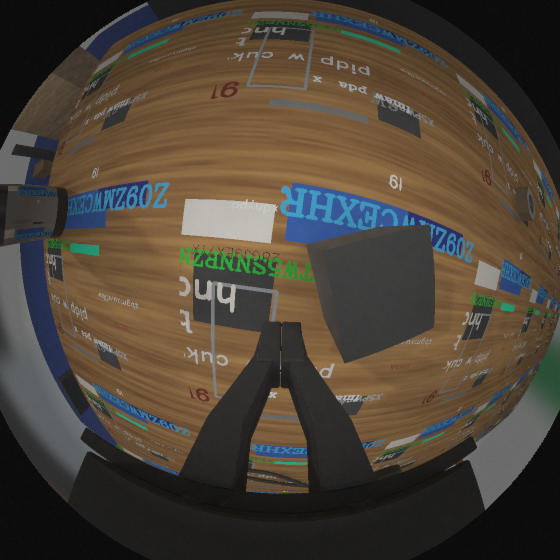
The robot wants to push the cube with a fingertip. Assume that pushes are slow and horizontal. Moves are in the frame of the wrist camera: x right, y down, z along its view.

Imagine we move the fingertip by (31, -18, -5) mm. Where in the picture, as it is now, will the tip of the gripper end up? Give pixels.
(346, 300)

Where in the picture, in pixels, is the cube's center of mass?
(368, 282)

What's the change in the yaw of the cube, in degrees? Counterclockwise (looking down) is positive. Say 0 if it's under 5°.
0
